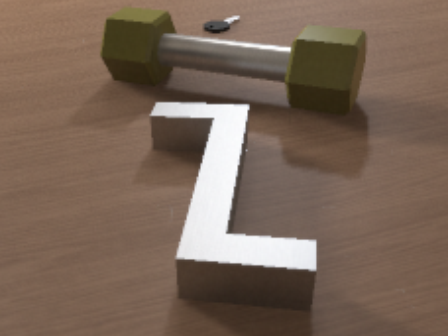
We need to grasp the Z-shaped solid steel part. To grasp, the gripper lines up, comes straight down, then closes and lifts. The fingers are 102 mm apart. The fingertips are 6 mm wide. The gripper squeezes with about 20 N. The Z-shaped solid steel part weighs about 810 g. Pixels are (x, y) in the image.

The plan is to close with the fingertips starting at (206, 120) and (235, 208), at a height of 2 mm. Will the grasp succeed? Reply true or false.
false
